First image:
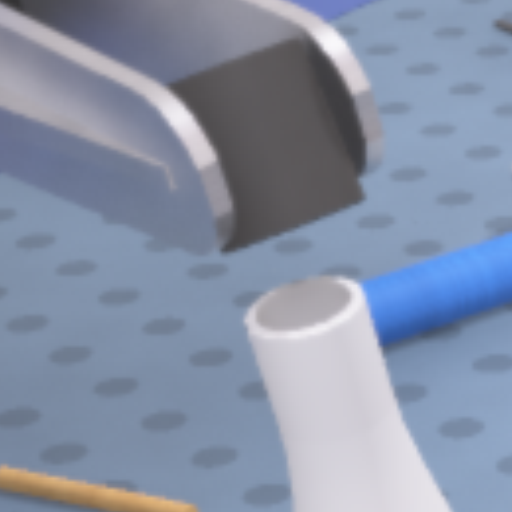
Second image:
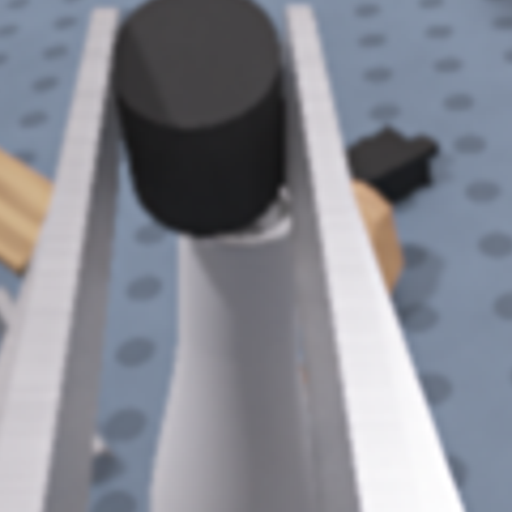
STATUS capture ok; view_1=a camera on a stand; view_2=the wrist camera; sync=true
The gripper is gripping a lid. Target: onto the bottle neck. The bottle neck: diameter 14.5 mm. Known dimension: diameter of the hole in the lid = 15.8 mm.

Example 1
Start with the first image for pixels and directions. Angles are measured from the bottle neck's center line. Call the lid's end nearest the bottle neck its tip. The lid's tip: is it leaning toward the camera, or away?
toward
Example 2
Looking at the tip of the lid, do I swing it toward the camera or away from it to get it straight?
Away
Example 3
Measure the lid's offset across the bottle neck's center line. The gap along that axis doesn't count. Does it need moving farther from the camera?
No.
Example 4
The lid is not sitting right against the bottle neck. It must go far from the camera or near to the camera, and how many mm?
Near to the camera, by 5 mm.
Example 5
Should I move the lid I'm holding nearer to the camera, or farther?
I should move it nearer.
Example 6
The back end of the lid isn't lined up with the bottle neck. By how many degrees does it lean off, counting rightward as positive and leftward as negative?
-5.9°
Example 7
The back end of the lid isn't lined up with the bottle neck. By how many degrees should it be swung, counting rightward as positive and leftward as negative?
+5.9°
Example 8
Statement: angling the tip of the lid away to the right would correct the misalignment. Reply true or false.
false
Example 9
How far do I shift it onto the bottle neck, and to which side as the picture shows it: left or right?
2 mm to the left
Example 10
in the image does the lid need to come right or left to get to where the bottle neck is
left
